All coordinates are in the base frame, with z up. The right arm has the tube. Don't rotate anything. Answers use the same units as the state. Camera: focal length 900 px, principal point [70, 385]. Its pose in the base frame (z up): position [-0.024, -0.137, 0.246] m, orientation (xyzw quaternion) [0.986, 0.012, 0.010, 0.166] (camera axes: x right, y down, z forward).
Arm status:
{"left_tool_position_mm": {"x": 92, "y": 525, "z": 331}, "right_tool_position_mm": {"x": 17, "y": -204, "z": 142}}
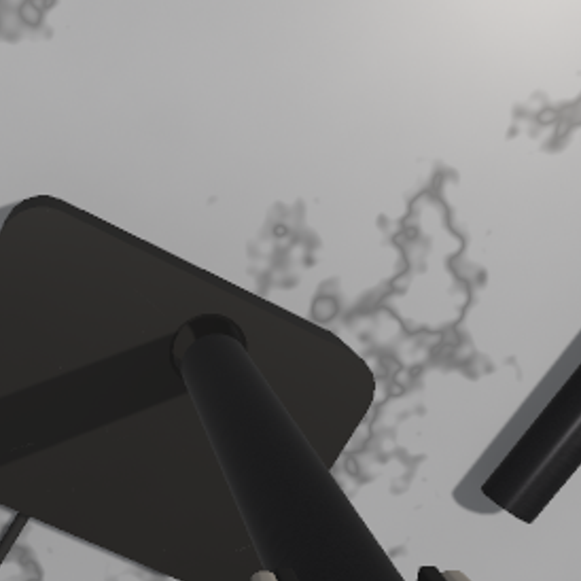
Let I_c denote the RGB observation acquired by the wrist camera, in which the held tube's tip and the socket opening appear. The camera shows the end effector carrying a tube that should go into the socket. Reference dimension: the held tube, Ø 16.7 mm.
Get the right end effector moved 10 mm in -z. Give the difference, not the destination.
{"x": 0, "y": 0, "z": -10}

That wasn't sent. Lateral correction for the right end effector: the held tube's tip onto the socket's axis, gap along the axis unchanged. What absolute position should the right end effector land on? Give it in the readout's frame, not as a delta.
{"x": 17, "y": -204, "z": 142}
